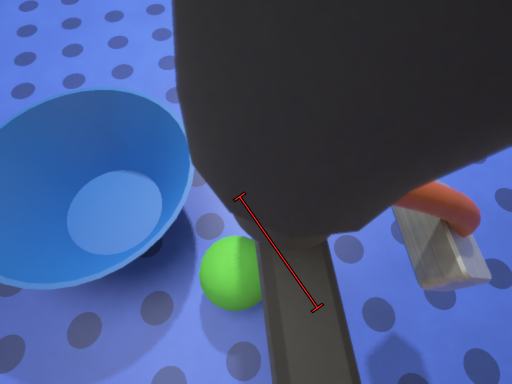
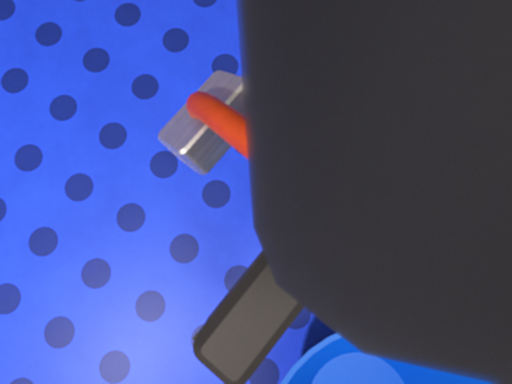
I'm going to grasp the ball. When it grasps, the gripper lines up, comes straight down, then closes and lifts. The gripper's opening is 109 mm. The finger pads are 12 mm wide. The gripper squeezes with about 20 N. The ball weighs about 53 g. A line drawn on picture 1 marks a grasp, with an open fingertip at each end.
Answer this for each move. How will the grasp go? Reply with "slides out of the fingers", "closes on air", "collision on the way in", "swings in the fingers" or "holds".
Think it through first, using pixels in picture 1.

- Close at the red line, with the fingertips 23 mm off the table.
Open fingertips: (239, 196) and (317, 307)
Way in: clear.
Between the pads: nothing. They close 4 mm to the side of it.
Answer: closes on air
